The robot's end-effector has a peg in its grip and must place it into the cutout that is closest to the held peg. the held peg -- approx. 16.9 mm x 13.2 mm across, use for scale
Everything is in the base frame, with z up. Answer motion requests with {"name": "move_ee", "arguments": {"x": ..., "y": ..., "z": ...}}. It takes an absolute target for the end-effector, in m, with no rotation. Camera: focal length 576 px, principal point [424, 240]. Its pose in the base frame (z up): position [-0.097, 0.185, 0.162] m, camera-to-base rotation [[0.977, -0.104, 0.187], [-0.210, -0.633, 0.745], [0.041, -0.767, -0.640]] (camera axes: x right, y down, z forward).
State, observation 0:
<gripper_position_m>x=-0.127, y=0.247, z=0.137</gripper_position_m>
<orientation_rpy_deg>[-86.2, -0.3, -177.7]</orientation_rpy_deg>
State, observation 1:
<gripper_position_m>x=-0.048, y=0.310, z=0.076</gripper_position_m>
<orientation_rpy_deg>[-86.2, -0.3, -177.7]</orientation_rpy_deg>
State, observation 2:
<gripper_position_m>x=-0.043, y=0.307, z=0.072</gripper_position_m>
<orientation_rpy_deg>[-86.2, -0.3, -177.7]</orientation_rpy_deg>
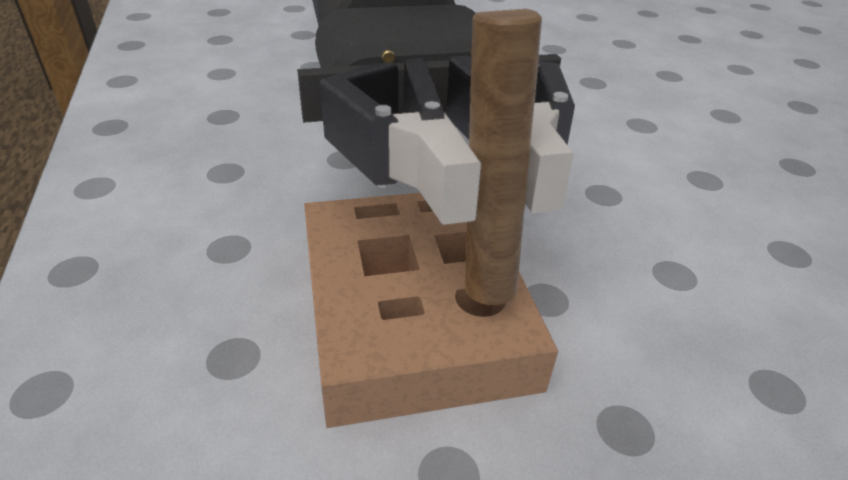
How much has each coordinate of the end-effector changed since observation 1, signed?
x=0.005, y=-0.003, z=-0.004
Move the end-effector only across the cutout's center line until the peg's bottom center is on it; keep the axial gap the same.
{"name": "move_ee", "arguments": {"x": -0.044, "y": 0.312, "z": 0.072}}
